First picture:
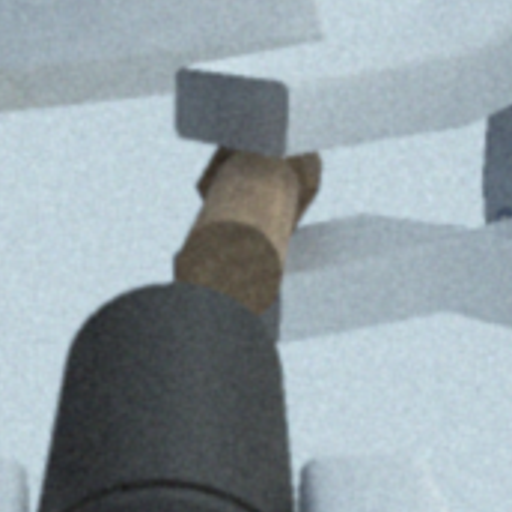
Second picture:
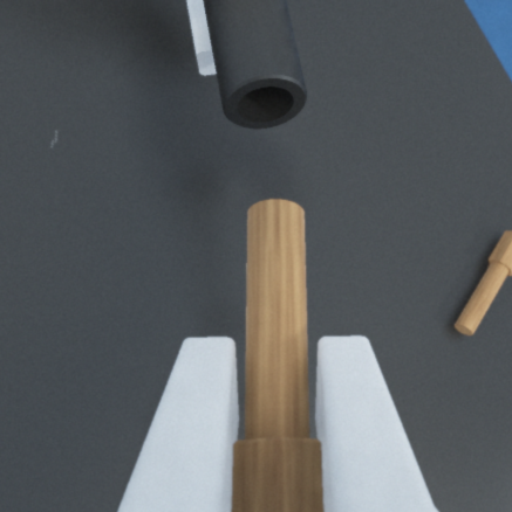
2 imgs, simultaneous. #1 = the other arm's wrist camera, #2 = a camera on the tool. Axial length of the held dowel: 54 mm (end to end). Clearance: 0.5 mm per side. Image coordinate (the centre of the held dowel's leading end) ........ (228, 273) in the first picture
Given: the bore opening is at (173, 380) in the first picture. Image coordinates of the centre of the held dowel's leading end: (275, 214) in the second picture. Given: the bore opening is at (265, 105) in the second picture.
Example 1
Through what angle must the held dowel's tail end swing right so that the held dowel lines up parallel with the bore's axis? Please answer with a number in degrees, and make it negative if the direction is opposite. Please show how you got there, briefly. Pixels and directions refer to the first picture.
Leading end at (228, 273)
50 mm back along its center line: (264, 165)
If it were straight, that would be at (223, 88)
The difference has a component of 42.8 px right
At about 8.73 px/mm, that's 42.8 / 8.73 = 4.9 mm
Its tail end leans asin(4.9 / 50) = 6° that way, so its leading end points left
Answer: -6

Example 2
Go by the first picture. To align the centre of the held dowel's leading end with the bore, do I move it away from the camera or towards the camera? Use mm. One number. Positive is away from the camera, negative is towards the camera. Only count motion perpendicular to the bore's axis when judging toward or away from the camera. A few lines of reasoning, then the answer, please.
The first picture: leading end at (228, 273), bore at (173, 380)
The second picture: leading end at (275, 214), bore at (265, 105)
Let g be the gap along the axis, d the offset away from the first picture's camera, and s the offset to the right in the first picture
s ≈ 4.0 mm
In the first picture it looks 8.9 mm out along the axis: 0.48 g - 0.87 d + 0.04 s = 8.9
In the second picture it looks 16.0 mm out along the axis: 0.83 g - 0.06 d - 0.56 s = 16.0
Solving: g = 22.1 mm, d = 2.2 mm
Answer: -2.2

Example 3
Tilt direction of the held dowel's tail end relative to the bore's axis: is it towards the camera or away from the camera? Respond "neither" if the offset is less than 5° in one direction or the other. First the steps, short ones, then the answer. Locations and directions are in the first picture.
Leading end at (228, 273)
50 mm back along its center line: (264, 165)
If it were straight, that would be at (223, 88)
The difference has a component of 73.5 px away from the camera
At about 8.46 px/mm, that's 73.5 / 8.46 = 8.7 mm
Its tail end leans asin(8.7 / 50) = 10° that way, so its leading end points towards the camera
Answer: Away

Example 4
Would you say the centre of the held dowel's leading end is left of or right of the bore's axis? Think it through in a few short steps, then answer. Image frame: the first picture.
Leading end at (228, 273), bore at (173, 380)
Gap along the axis ≈ 22.3 mm
Pushed straight in, it lands at (231, 409)
Its miss has a component of 58.5 px right
Scale that way ≈ 14.63 px/mm
Offset = 58.5 / 14.63 = 4.0 mm
Answer: Right
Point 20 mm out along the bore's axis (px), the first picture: (179, 259)
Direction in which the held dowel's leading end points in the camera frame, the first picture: [-0.12, 0.33, -0.94]
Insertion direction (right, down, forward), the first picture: [-0.02, 0.49, -0.87]
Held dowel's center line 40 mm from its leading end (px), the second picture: (277, 477)
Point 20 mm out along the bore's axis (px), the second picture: (286, 209)
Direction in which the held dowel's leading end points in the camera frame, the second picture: [-0.02, -0.94, 0.33]
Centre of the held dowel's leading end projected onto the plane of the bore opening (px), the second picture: (251, 92)
